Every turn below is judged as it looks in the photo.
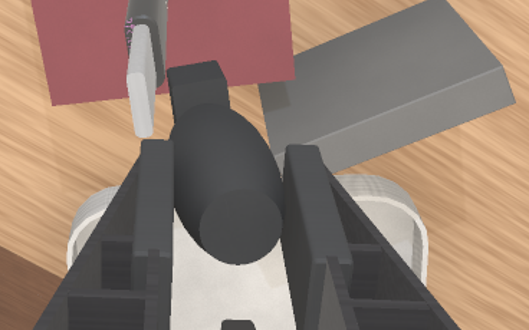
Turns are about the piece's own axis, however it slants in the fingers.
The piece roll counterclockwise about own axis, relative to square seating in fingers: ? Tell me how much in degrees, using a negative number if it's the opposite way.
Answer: 10.3
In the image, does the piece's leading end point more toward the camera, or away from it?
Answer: Away
